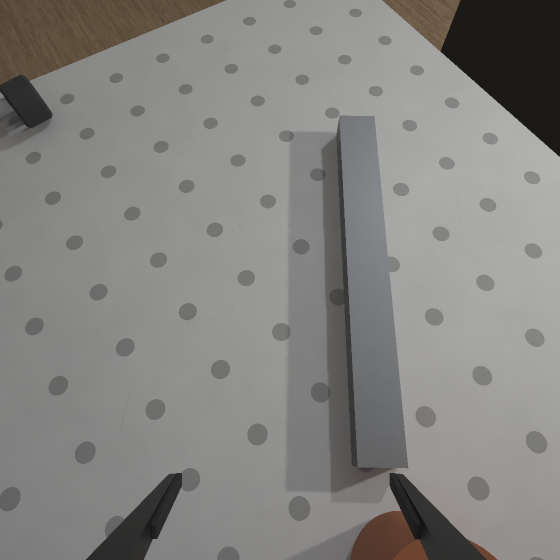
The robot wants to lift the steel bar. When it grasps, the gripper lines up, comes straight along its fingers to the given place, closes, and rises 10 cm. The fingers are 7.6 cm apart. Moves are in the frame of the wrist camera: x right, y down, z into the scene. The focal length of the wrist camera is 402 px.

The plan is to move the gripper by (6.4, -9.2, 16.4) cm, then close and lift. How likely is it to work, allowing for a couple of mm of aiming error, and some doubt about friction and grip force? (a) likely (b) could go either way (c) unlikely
b

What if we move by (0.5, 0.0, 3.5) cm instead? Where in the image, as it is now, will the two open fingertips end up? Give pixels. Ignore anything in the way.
(211, 441) and (378, 441)

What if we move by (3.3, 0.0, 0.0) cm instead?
(272, 478) and (480, 479)
